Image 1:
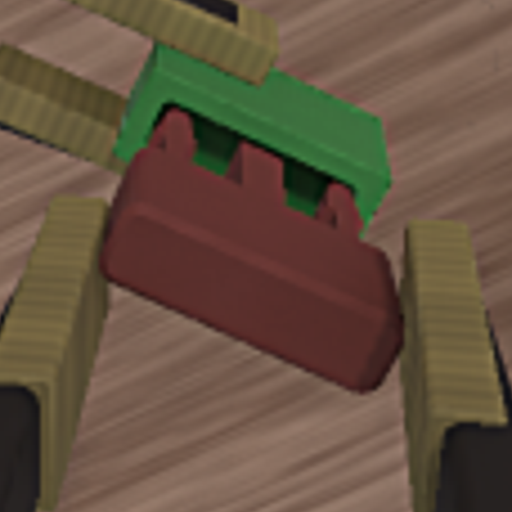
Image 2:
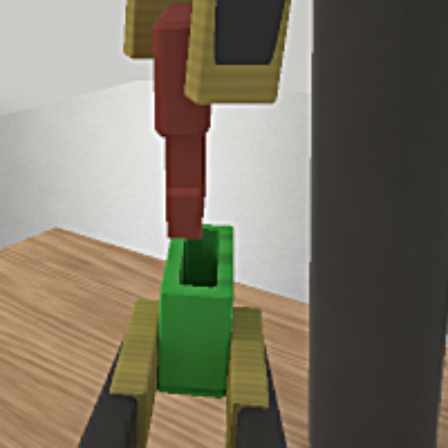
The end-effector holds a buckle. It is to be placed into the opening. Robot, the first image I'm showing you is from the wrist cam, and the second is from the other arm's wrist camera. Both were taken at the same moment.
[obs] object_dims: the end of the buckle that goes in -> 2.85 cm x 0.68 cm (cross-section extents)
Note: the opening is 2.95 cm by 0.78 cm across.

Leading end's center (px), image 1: (249, 171)
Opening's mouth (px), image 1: (251, 167)
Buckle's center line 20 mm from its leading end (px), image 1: (251, 229)
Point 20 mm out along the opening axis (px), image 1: (248, 228)
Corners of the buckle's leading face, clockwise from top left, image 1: (170, 107), (351, 190), (327, 234), (149, 152)
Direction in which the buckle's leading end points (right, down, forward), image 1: [0.09, -0.29, 0.95]
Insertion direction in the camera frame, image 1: [0.11, -0.33, 0.94]
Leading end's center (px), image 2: (187, 214)
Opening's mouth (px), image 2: (200, 255)
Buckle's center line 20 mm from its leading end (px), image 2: (186, 119)
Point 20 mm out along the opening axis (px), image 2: (205, 166)
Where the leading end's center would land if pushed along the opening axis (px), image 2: (185, 257)
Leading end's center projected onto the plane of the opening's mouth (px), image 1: (251, 143)
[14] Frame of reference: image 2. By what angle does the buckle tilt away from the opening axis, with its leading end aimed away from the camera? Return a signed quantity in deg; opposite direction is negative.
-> -0.3
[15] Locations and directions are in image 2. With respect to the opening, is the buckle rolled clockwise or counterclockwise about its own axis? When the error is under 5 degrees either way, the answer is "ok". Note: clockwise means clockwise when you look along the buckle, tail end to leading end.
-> ok
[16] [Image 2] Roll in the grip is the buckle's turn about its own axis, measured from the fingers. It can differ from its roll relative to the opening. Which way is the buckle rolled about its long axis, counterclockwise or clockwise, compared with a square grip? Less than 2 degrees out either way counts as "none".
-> Clockwise
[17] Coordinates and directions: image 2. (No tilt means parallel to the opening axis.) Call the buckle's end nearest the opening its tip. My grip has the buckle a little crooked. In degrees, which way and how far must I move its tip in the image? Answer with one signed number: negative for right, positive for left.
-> 3.1°
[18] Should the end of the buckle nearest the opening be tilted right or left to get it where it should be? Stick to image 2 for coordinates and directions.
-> left
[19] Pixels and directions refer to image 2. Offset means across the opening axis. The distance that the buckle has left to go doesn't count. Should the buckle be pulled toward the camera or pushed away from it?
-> pushed
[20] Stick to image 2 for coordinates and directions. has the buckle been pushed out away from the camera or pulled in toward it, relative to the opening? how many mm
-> pulled in toward the camera, 1.4 mm
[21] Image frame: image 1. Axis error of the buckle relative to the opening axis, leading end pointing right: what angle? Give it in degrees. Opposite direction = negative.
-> -1.4
